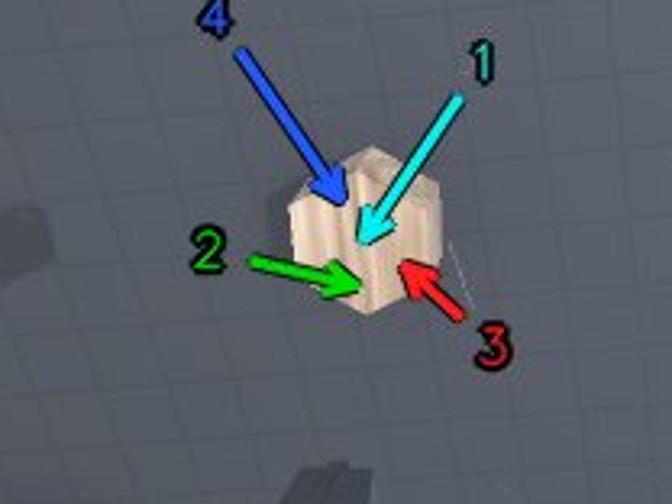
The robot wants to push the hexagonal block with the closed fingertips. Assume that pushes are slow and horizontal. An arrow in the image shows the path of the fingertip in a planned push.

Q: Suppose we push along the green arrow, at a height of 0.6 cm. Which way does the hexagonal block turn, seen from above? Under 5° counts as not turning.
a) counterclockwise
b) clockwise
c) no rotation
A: a
